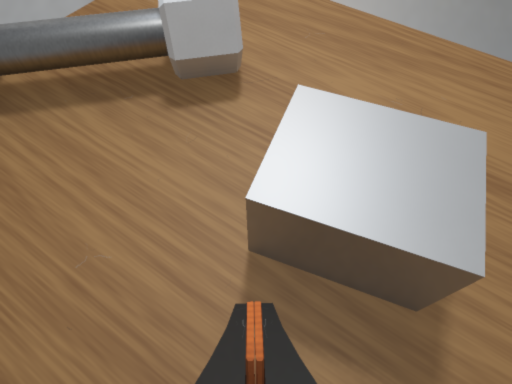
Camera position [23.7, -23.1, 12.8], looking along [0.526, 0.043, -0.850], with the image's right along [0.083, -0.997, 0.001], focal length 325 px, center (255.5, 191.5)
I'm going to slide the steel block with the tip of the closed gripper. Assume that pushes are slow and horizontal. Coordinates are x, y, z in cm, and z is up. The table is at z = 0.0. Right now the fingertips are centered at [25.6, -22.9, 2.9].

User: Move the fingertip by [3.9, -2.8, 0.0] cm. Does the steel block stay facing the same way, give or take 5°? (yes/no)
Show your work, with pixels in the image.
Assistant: The push goes from [254, 316] to [344, 207].
In the image, it goes mostly up.
The center of mass is at [356, 196]. Projected to the push's height, it's at [362, 185].
The push's line passes through the center of mass.
Pushing up, through the center of mass, slides it with almost no turn.
Answer: yes

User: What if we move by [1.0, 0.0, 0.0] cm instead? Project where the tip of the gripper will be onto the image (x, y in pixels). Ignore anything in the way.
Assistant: [257, 282]

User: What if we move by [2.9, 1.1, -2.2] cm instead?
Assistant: [233, 248]

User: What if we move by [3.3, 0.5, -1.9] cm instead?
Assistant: [247, 236]

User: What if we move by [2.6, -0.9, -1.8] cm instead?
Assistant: [283, 256]

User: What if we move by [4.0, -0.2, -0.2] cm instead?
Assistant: [269, 201]
